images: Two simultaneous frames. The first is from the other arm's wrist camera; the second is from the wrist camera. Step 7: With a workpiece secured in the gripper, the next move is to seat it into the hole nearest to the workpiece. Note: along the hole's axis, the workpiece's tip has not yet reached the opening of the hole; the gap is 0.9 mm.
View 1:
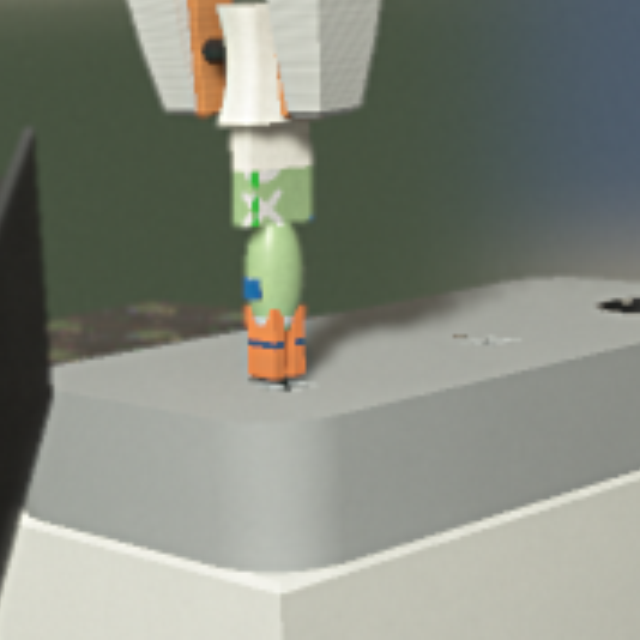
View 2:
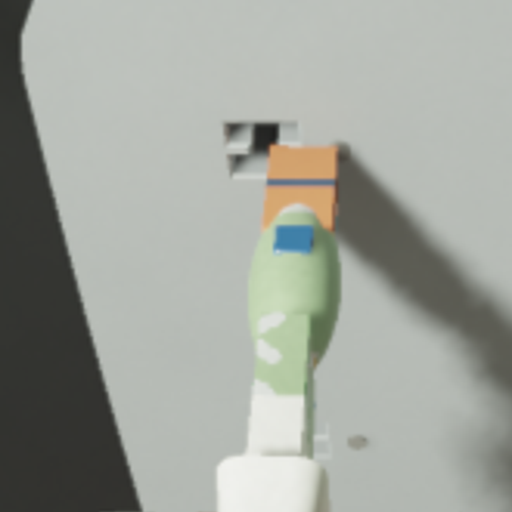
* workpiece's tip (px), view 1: (276, 374)
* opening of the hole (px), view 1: (287, 385)
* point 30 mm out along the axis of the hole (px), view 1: (279, 150)
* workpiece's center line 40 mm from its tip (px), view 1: (270, 63)
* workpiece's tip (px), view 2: (304, 168)
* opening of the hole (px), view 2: (264, 150)
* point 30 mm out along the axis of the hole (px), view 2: (236, 460)
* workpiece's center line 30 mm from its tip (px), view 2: (280, 483)
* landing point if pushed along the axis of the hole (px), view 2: (305, 160)
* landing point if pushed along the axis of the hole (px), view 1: (276, 381)
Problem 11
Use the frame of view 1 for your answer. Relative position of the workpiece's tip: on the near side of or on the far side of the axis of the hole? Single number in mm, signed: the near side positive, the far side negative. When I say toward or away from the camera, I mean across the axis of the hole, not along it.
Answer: -3.1
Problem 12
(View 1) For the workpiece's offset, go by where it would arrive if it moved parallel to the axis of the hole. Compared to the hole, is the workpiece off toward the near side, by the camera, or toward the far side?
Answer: Toward the far side, 3.1 mm.
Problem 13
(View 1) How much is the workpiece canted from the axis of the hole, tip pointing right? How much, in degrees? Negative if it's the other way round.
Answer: -0.8
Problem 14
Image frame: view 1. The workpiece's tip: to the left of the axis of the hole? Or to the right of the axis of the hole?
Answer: left
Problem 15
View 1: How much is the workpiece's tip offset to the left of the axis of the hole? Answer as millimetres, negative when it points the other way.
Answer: +1.3
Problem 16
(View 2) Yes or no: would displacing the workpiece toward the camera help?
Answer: Yes
